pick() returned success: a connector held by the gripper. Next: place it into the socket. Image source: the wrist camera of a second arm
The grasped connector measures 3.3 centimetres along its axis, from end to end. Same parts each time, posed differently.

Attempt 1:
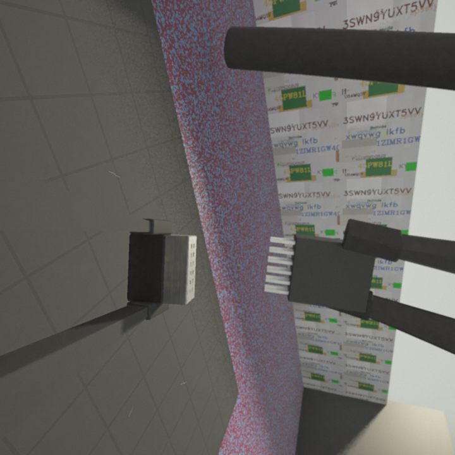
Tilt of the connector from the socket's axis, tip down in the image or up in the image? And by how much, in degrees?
Up, 5°
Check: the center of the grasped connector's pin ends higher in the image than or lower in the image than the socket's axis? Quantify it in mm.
Higher, 3.2 mm
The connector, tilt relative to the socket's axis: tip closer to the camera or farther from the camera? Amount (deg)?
Closer, 1°
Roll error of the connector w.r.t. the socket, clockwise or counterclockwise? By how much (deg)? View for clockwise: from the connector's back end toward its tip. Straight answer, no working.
Counterclockwise, 8°
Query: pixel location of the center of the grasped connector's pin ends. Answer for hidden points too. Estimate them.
(267, 263)
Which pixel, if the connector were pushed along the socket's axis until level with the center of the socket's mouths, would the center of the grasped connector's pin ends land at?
(186, 259)
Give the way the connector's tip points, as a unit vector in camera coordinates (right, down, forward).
[-0.98, -0.11, 0.14]

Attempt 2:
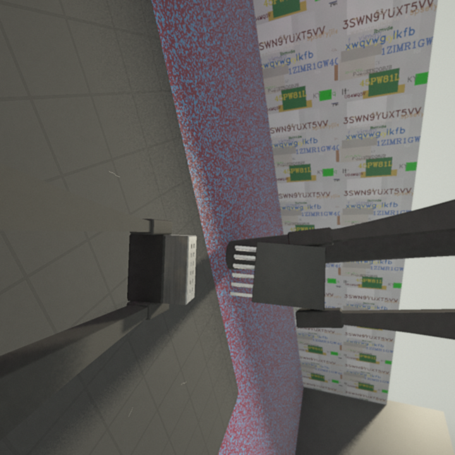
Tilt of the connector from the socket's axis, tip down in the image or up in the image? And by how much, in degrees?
Up, 2°
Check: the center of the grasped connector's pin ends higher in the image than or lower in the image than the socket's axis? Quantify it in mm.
Higher, 0.1 mm
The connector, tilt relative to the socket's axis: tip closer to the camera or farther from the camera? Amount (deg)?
0°
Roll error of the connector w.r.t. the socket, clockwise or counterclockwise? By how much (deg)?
Clockwise, 14°
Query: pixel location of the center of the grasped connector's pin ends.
(233, 270)
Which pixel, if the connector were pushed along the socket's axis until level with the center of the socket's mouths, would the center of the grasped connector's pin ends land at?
(192, 268)
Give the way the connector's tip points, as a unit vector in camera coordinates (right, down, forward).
[-0.99, -0.07, 0.15]

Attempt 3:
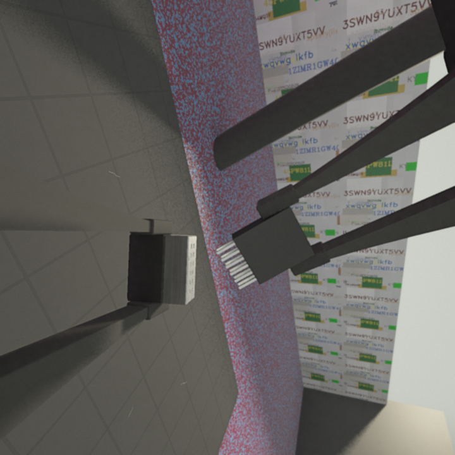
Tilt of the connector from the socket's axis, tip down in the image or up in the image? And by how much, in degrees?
Down, 32°
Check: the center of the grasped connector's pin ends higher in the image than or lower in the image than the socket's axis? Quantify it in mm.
Higher, 0.5 mm
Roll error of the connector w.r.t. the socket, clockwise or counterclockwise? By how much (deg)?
Counterclockwise, 18°
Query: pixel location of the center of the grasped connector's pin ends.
(228, 269)
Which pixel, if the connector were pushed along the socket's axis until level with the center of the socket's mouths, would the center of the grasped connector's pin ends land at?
(195, 267)
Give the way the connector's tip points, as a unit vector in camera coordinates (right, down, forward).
[-0.86, 0.50, 0.08]

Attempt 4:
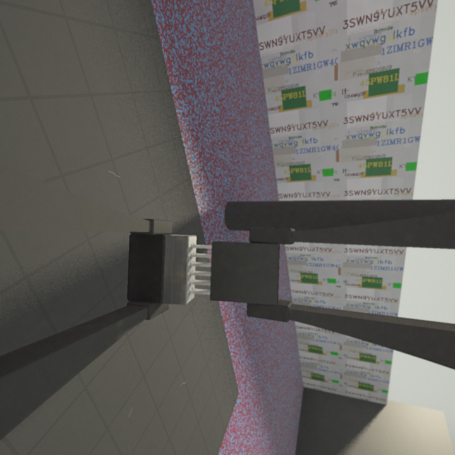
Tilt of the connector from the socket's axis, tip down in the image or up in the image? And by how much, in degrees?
0°
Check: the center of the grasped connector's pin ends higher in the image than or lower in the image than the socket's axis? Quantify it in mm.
0.0 mm
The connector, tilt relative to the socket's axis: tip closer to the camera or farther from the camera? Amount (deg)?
0°
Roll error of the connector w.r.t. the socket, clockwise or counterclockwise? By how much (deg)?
0°
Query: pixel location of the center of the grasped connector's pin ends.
(192, 268)
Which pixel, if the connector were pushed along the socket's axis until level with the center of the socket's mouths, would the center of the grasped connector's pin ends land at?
(191, 268)
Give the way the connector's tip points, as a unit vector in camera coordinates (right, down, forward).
[-0.99, -0.03, 0.14]

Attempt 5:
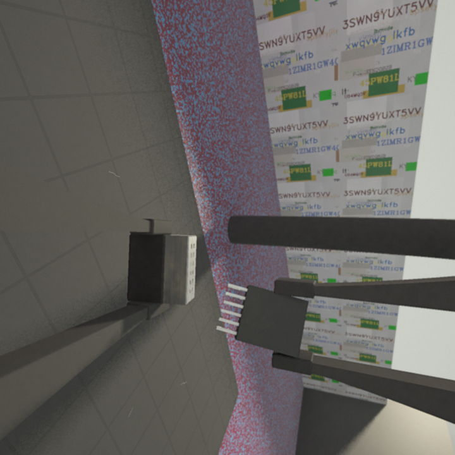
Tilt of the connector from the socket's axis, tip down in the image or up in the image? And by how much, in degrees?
Up, 12°
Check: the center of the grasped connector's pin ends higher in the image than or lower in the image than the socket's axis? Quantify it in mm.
Lower, 14.0 mm
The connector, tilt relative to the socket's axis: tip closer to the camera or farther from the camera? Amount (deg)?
Closer, 9°
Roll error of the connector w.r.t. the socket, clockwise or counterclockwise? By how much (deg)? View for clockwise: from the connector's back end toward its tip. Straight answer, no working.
Clockwise, 17°
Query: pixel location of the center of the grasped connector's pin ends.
(222, 305)
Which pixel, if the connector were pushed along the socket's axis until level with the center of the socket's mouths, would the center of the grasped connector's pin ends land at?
(195, 304)
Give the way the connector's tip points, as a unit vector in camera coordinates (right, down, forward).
[-0.96, -0.26, 0.04]

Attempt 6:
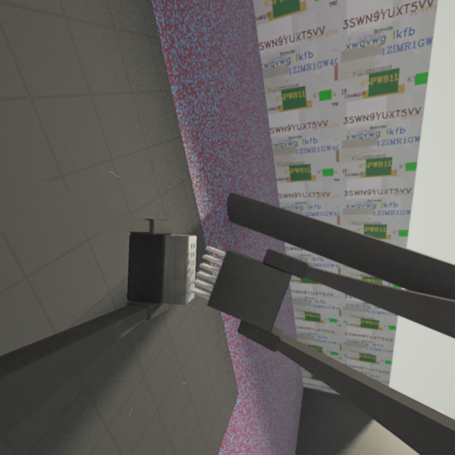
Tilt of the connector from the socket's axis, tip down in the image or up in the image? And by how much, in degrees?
Up, 18°
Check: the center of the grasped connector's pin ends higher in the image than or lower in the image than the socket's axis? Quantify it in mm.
Higher, 0.1 mm
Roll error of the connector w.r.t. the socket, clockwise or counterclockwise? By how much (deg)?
0°
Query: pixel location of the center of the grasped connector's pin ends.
(199, 268)
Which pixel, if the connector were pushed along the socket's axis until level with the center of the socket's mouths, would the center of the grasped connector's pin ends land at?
(191, 268)
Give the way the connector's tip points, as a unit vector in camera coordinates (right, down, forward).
[-0.93, -0.34, 0.16]
